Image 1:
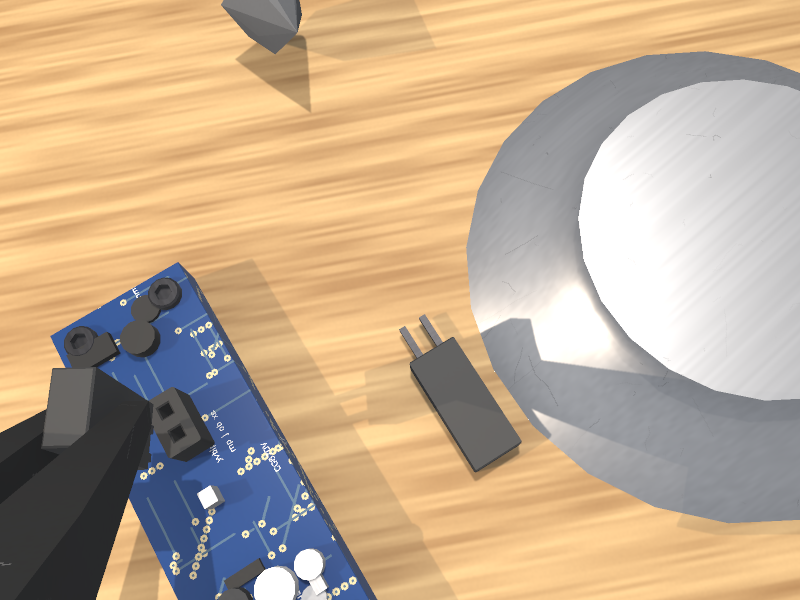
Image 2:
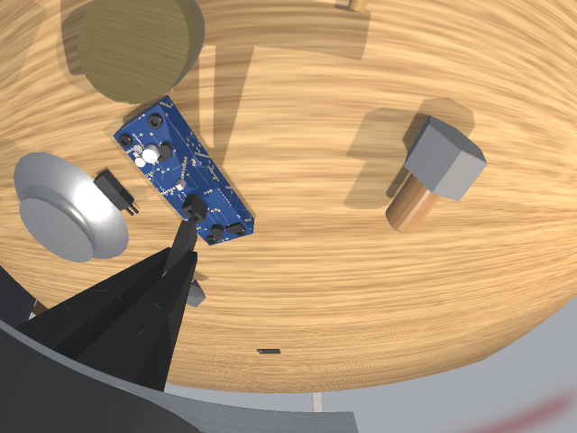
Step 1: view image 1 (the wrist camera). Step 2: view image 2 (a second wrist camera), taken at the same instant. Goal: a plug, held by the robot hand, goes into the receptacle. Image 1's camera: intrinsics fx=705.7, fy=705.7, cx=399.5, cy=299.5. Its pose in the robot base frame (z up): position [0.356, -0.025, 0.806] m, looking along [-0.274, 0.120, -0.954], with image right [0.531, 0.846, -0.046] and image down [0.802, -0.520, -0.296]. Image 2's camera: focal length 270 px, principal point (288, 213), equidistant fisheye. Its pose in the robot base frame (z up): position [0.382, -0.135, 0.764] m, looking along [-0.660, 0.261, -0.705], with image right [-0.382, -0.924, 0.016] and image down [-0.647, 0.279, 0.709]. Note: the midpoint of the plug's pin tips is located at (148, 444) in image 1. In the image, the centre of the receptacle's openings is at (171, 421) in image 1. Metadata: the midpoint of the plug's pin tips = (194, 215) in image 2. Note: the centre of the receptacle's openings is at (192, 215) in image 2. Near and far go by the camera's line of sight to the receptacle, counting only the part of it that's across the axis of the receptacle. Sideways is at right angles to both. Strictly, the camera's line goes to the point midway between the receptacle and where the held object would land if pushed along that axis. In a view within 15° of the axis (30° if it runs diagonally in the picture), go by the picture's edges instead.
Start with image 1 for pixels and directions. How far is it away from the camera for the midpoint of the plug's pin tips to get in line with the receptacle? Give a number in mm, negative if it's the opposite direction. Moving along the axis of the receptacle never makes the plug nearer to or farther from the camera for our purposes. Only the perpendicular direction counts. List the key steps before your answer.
Image 1: tip at (148, 444), receptacle at (171, 421)
Image 2: tip at (194, 215), receptacle at (192, 215)
Let g be the gap along the axis, d the offset away from image 1's camera, and s the offset downward in image 1
s ≈ 5.1 mm
In image 1 it looks 2.2 mm out along the axis: 0.37 g + 0.93 d - 0.04 s = 2.2
In image 2 it looks -0.2 mm out along the axis: 0.75 g - 0.66 s = -0.2
Solving: g = 4.2 mm, d = 0.9 mm
=> -0.9
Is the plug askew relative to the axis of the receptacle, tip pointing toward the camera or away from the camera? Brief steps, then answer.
If it were straight, the plug would be seen about 23° from end-on
It's seen about 20° from end-on
Its back end leans 23 - 20 = 3° toward the camera, so its tip points away from the camera
=> Away
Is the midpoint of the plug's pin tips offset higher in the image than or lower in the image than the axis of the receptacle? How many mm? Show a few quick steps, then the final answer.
Tip at (148, 444), receptacle at (171, 421)
Gap along the axis ≈ 4.2 mm
Pushed straight in, it lands at (156, 446)
Its miss has a component of 27.8 px down in the image
Scale that way ≈ 5.5 px/mm
Offset = 27.8 / 5.5 = 5.1 mm
=> Lower, 5.1 mm
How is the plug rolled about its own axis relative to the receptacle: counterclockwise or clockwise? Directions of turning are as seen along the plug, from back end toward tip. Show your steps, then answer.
Across its tip, its midline runs from (146, 462) to (149, 426)
Matched to the receptacle, that would run from (155, 459) to (140, 428)
So it's rolled about 30° clockwise
=> Clockwise
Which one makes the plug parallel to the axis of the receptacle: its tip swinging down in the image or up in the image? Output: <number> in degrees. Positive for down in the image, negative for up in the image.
-4
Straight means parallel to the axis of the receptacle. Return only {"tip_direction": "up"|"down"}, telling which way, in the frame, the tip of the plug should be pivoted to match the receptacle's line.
{"tip_direction": "up"}
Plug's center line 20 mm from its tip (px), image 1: (107, 424)
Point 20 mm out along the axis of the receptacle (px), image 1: (127, 405)
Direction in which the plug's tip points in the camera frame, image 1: [-0.02, 0.34, 0.94]
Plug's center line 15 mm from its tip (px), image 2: (185, 240)
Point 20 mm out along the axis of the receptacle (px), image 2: (183, 247)
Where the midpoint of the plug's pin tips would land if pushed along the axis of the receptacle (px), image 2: (196, 209)
